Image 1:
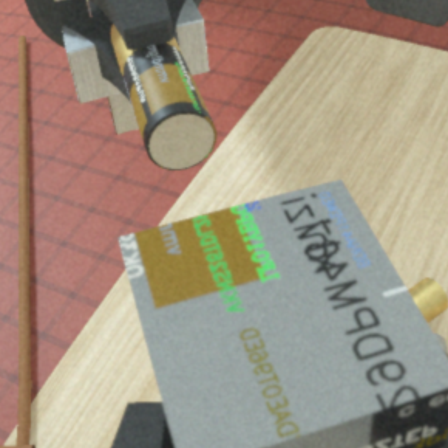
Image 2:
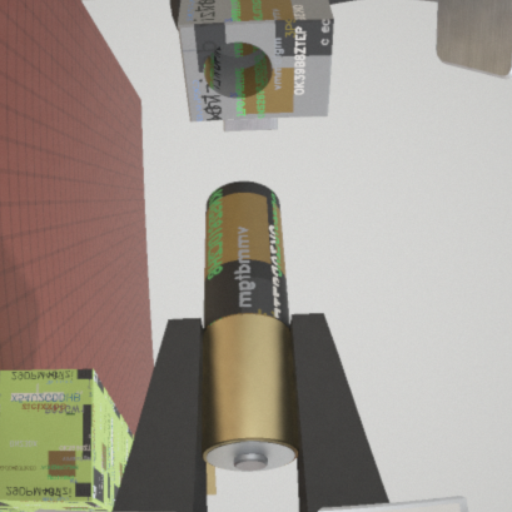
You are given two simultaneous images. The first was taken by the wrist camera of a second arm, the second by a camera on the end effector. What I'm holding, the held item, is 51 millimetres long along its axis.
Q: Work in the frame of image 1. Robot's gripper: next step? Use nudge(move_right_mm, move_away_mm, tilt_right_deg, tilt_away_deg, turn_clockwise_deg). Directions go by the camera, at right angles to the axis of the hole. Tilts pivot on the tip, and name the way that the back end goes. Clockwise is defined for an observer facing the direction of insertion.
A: nudge(0.0, 0.2, 0, 0, 0)
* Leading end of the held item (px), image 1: (181, 142)
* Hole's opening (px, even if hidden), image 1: (251, 317)
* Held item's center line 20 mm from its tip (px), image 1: (162, 90)
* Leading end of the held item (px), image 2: (242, 206)
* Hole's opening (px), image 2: (238, 71)
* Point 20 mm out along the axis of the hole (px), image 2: (239, 120)
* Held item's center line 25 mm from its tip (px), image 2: (246, 315)
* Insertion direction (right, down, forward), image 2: [-0.02, -0.81, 0.59]
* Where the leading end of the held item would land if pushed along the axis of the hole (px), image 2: (238, 71)
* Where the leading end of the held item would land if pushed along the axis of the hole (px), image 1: (250, 316)
